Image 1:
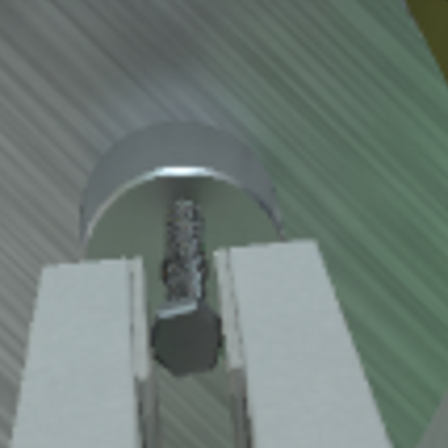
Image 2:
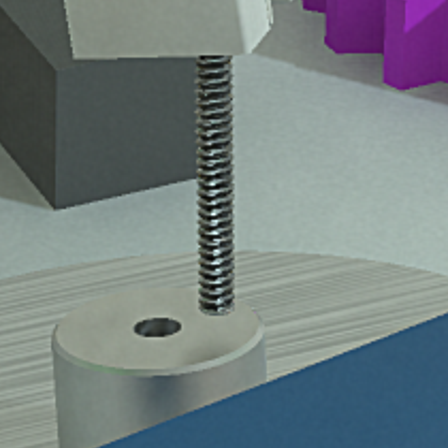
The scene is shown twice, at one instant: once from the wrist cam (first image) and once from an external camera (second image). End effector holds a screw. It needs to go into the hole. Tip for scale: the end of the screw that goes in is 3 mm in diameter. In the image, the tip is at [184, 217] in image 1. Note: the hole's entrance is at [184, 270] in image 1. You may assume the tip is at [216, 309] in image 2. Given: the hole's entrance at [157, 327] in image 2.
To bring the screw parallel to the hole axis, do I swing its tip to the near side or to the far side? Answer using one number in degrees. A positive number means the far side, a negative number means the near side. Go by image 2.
1

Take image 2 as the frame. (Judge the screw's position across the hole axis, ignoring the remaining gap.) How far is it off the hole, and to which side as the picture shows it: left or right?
4.8 mm to the right

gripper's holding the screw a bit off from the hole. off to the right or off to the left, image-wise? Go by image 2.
to the right

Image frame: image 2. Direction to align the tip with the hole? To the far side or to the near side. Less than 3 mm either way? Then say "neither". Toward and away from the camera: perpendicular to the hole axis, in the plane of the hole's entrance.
neither

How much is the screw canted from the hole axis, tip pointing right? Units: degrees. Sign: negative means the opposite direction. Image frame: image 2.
-3

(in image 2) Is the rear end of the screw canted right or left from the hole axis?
right
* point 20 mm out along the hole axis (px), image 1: [193, 375]
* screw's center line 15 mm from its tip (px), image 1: [185, 281]
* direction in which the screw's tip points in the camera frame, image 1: [0.03, -0.06, 1.00]
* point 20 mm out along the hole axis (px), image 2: [142, 91]
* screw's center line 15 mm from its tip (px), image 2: [214, 130]
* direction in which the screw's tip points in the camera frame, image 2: [0.03, 0.95, 0.31]
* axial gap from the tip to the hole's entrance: 0.0021 m
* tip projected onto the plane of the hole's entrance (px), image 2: [218, 334]
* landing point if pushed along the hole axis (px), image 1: [183, 208]
